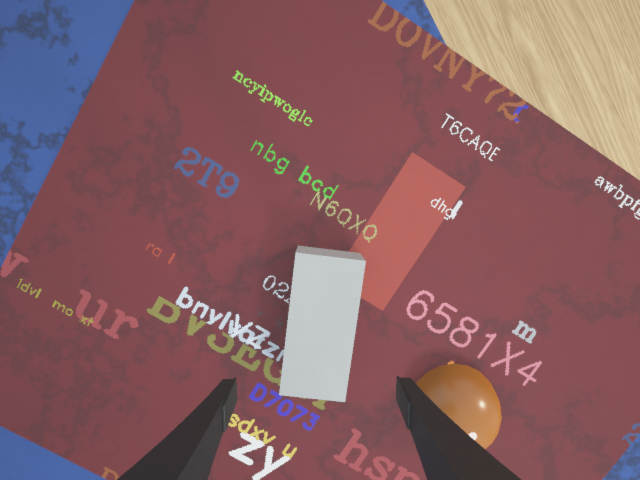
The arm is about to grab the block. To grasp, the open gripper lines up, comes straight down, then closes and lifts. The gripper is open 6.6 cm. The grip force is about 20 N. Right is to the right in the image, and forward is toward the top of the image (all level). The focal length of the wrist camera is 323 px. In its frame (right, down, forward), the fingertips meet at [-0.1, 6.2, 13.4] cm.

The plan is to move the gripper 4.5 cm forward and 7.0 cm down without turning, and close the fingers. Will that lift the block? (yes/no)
yes

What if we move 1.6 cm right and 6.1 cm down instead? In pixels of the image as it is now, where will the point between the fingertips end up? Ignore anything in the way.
[343, 327]

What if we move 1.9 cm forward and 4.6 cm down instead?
[316, 307]
